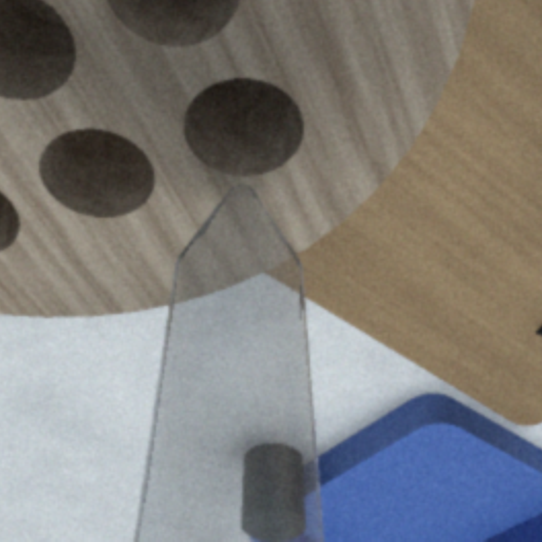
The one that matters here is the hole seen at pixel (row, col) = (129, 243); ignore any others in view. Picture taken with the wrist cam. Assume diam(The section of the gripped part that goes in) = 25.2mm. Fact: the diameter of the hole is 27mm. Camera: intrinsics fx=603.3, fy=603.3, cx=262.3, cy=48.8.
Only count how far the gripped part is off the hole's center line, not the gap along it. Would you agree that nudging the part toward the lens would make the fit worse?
No
